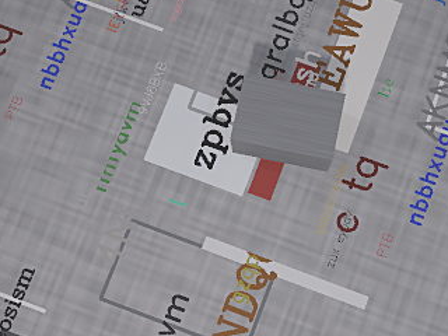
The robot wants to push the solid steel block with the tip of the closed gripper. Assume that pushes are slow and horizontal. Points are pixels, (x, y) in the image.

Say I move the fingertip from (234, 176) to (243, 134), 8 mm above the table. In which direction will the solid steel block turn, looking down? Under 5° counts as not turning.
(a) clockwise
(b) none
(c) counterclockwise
a
